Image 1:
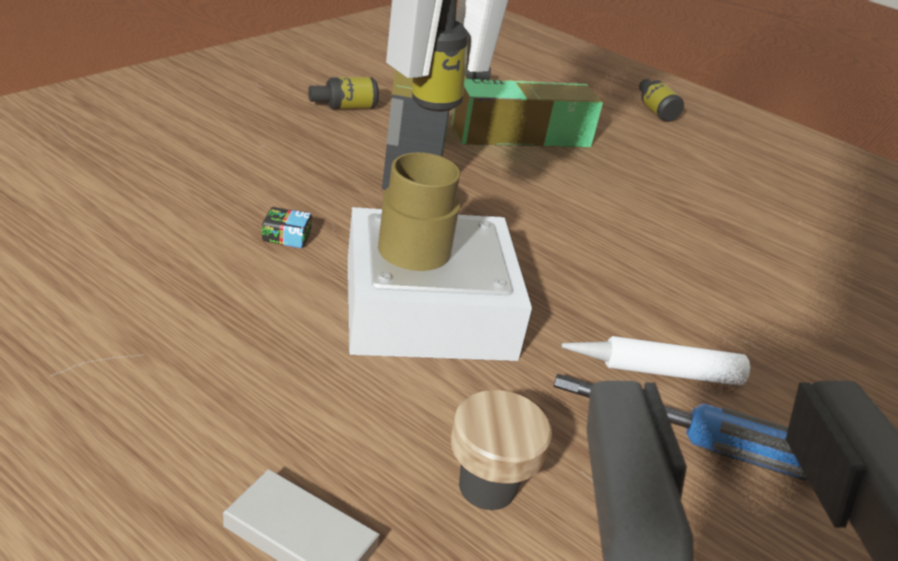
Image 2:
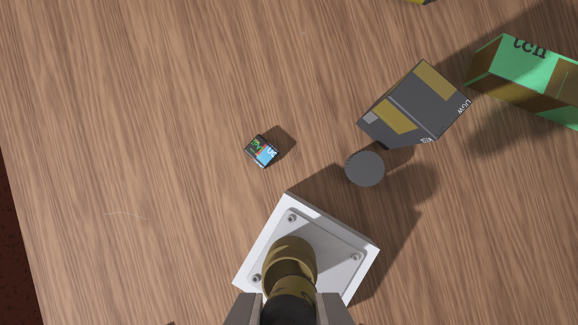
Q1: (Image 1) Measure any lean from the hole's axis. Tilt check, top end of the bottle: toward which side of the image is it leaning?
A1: Left
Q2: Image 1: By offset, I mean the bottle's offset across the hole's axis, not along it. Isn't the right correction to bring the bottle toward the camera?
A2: Yes
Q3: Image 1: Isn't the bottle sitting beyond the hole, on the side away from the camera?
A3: Yes
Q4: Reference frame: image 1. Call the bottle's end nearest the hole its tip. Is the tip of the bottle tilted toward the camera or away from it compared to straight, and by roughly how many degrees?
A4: Away from the camera, 2°
